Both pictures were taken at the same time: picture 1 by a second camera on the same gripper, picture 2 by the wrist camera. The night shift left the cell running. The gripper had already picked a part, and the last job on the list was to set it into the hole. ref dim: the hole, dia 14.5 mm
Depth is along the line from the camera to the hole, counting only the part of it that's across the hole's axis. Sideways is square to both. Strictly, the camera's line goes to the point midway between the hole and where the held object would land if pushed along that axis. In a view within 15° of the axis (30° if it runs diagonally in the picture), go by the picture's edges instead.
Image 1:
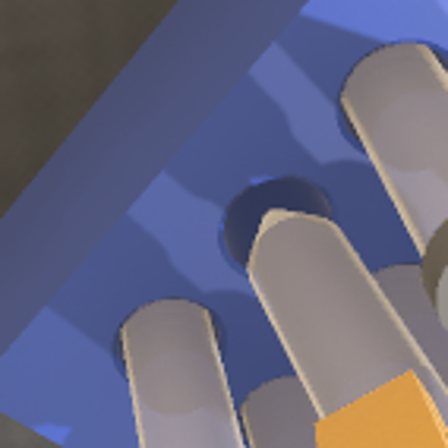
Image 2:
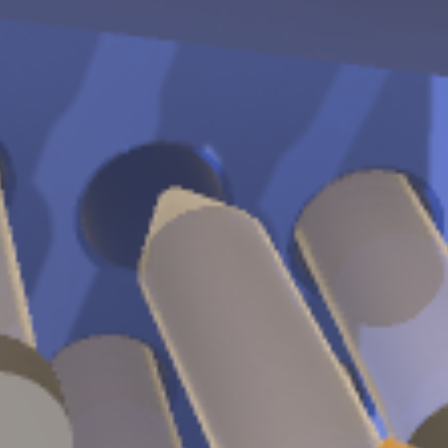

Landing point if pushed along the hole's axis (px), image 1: [272, 215]

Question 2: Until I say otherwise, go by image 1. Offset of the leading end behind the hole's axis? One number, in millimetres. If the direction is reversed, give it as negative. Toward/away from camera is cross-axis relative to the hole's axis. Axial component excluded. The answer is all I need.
-3
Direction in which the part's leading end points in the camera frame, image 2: [-0.14, -0.63, 0.77]

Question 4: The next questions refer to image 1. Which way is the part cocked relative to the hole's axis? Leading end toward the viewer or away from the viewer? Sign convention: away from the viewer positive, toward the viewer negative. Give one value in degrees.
1
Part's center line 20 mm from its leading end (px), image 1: [318, 295]
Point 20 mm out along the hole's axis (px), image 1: [309, 312]
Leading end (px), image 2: [173, 201]
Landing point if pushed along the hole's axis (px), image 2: [170, 194]
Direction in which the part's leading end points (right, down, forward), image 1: [-0.13, -0.54, 0.83]

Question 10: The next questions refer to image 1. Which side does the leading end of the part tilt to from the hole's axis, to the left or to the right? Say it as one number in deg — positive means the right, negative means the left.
-5

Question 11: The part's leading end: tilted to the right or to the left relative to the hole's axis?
Left
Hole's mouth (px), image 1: [278, 230]
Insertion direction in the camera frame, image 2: [-0.06, -0.60, 0.80]
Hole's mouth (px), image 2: [153, 212]
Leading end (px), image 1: [274, 220]

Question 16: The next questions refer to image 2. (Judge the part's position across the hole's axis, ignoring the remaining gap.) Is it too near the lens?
Yes

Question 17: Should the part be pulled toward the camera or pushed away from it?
pushed
